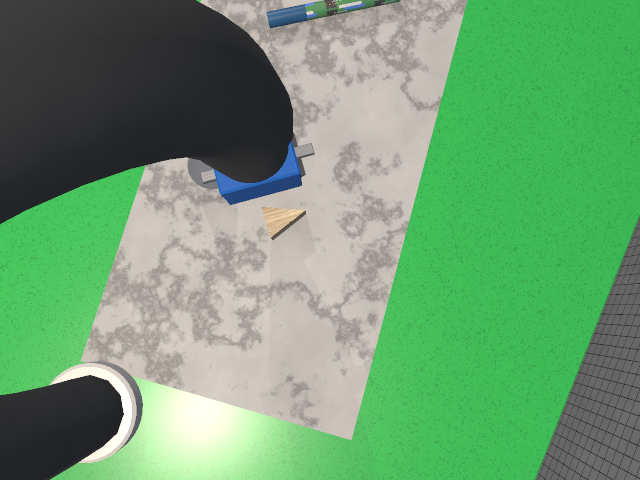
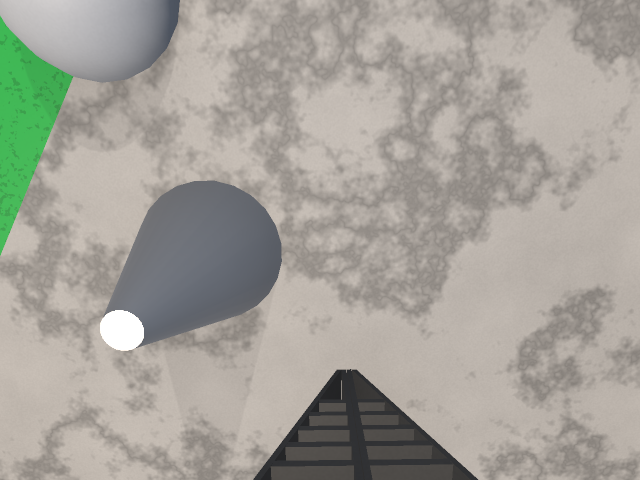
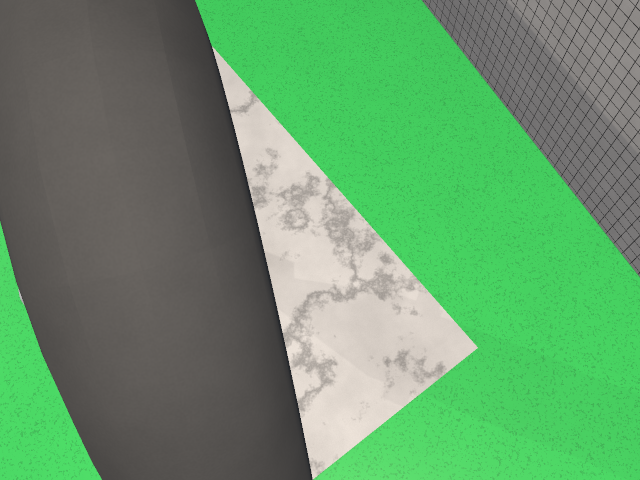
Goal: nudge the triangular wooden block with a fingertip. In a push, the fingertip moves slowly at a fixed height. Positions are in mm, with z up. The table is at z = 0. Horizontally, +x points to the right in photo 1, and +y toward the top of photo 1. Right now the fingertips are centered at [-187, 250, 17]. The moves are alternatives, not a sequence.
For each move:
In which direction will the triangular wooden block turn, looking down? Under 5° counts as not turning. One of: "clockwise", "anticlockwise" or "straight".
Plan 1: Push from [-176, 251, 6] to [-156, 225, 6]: clockwise
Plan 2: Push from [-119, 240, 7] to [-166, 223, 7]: straight
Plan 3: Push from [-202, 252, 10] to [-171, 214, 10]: anticlockwise
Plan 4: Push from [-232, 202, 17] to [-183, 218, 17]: straight
